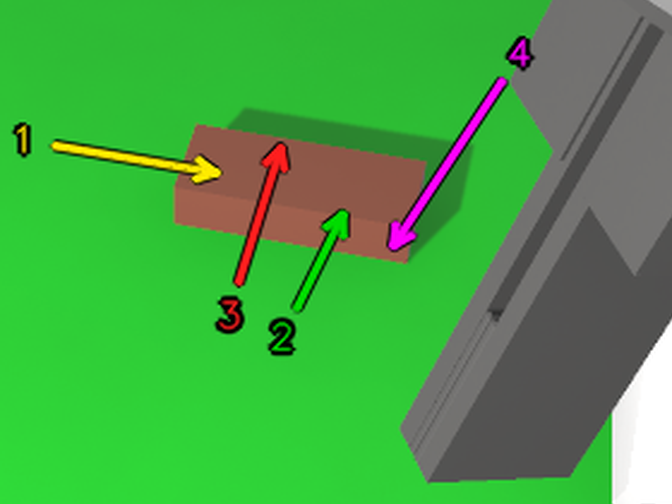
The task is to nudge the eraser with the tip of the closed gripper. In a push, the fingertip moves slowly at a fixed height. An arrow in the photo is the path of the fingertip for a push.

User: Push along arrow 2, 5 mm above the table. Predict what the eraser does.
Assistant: It slides, and turns counterclockwise by about 30° (seen from above).
